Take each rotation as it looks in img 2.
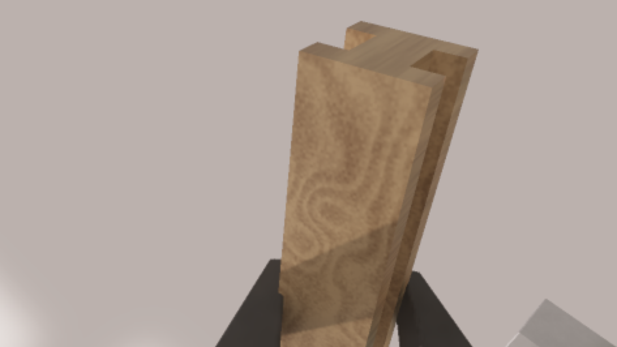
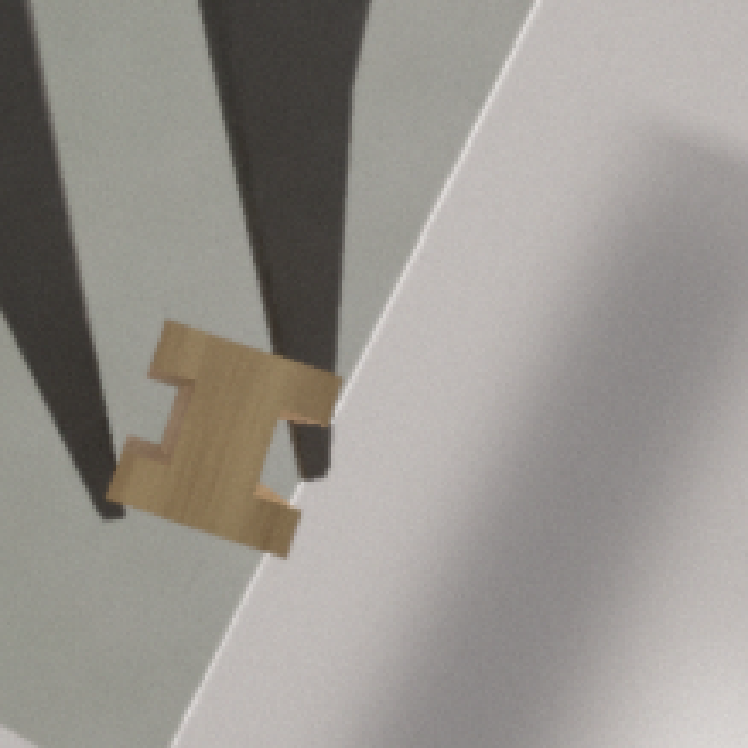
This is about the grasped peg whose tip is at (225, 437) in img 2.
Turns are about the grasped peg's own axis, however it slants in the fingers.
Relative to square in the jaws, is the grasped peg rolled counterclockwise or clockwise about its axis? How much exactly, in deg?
clockwise, 29°
